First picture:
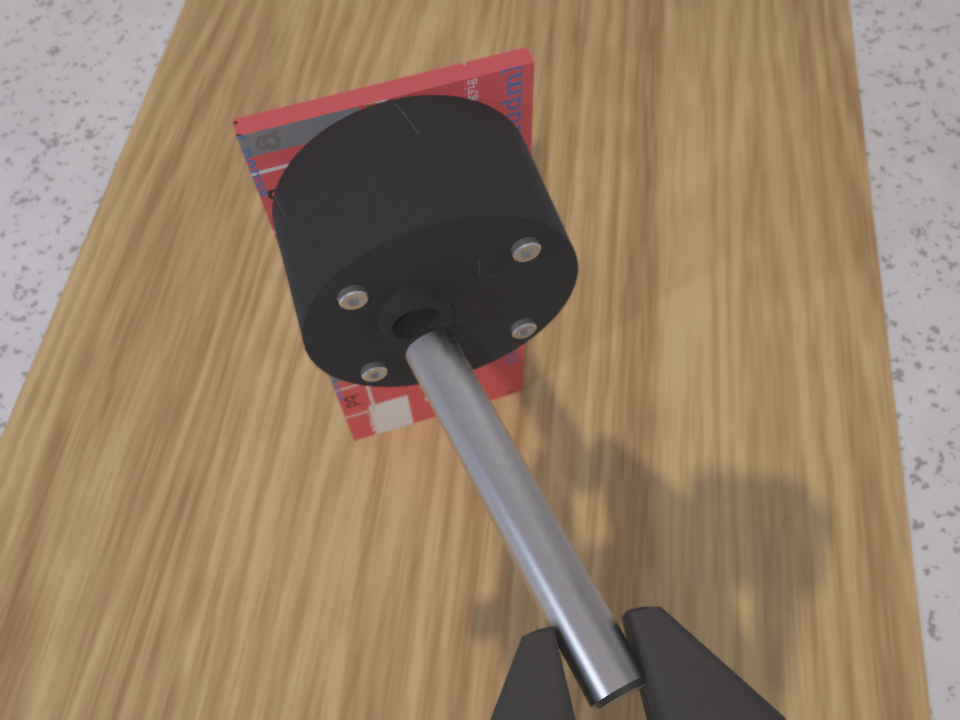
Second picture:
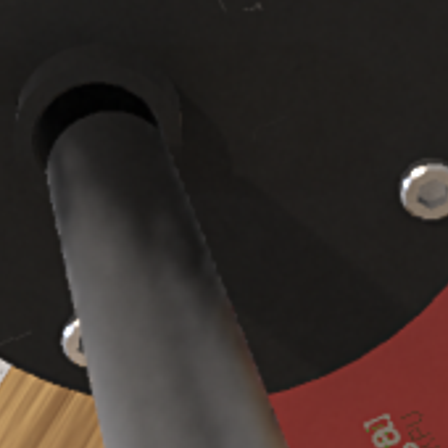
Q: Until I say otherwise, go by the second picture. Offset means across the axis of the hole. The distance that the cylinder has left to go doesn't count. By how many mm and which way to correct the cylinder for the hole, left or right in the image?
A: 1.1 mm left

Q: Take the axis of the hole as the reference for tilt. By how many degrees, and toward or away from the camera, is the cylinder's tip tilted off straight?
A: 5 degrees, away from the camera.

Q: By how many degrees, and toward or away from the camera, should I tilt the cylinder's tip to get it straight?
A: 5 degrees, toward the camera.

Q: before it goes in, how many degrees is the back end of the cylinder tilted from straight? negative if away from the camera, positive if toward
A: +5°

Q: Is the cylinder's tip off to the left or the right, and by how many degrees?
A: The left, 7°
